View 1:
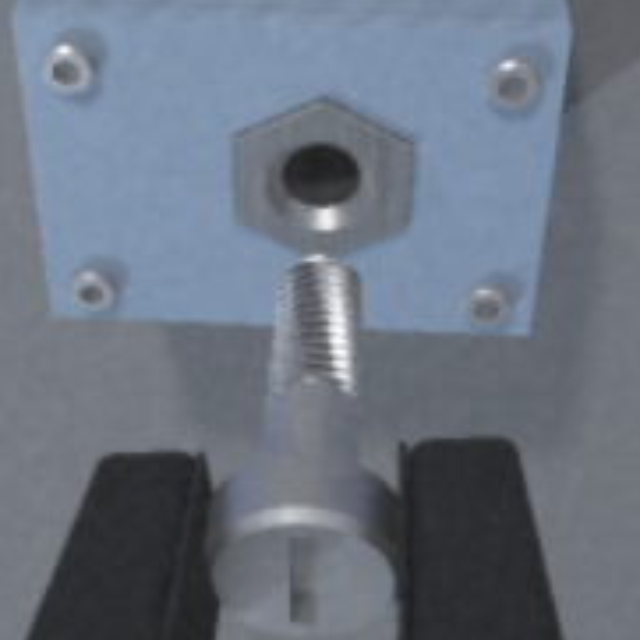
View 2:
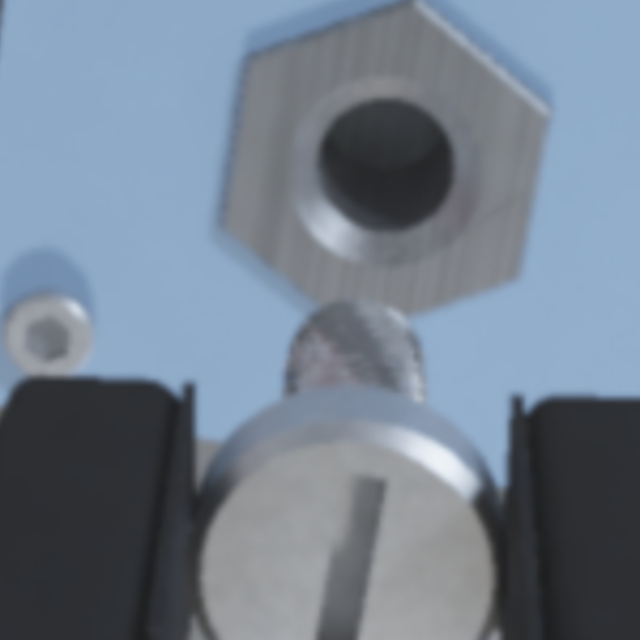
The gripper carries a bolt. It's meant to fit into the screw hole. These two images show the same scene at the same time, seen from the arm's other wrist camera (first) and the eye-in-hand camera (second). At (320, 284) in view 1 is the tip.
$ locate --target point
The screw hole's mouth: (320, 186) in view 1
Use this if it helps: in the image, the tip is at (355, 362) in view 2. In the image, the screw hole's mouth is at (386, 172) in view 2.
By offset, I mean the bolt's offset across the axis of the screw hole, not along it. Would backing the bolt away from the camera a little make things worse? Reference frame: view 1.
No
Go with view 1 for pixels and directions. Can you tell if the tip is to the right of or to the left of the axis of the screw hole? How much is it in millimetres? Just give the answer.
Right, 0.6 mm
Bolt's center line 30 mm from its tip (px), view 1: (304, 554)
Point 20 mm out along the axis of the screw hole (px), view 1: (312, 316)
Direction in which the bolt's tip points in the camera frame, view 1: [0.05, -0.58, 0.81]
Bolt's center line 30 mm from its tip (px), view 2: (348, 558)
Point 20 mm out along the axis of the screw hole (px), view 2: (385, 259)
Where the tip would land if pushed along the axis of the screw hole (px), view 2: (358, 258)
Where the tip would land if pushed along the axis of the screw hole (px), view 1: (328, 144)
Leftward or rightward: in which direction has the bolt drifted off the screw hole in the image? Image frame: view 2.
Leftward
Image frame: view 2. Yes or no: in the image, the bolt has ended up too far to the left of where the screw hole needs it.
Yes
